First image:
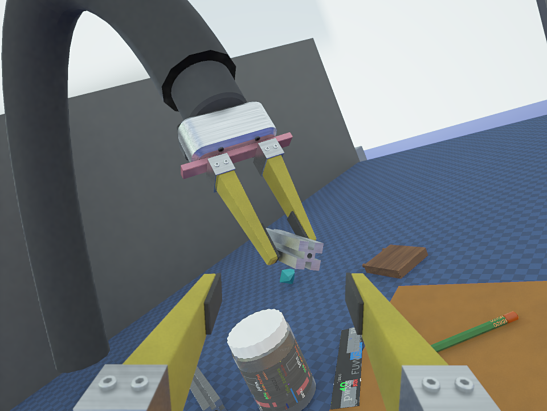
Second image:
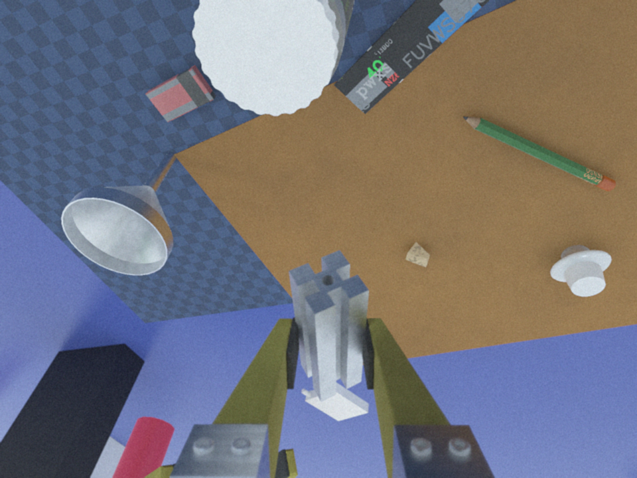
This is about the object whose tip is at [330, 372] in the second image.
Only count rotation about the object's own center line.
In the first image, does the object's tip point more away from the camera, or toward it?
toward
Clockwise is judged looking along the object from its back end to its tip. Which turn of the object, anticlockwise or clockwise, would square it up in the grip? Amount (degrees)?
clockwise, 28°
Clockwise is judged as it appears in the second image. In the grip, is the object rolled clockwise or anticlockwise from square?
anticlockwise
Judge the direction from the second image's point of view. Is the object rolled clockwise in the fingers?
no
